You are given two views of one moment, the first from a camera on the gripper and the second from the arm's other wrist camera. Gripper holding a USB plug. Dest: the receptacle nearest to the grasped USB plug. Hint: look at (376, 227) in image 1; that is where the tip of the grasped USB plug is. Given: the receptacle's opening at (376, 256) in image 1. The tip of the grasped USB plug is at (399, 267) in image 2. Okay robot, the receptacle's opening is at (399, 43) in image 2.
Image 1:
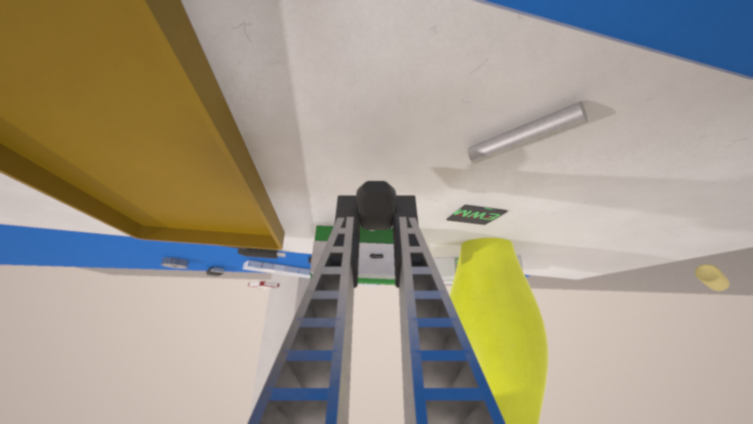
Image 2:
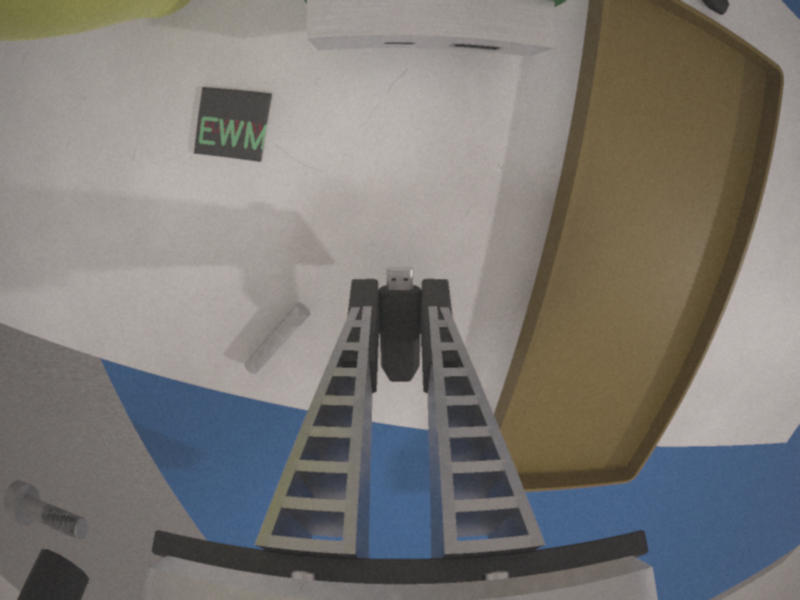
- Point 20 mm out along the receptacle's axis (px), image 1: (376, 248)
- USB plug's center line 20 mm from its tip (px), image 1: (376, 211)
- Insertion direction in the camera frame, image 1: [0.00, 0.36, 0.93]
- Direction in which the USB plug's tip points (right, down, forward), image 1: [0.01, 0.36, 0.93]
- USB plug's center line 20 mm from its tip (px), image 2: (400, 325)
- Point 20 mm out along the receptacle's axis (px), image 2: (399, 110)
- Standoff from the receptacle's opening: 6.69 cm
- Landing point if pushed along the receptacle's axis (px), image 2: (399, 41)
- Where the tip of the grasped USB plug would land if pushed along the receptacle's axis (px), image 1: (376, 260)
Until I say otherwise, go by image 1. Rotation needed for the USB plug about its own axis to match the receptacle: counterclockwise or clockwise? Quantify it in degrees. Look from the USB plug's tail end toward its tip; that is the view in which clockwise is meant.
2.5 degrees clockwise
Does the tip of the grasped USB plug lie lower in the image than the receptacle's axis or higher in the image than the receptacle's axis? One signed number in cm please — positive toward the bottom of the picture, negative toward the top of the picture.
0.30
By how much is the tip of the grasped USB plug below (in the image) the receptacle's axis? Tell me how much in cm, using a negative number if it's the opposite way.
0.30
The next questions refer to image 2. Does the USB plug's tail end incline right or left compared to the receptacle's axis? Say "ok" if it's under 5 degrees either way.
ok
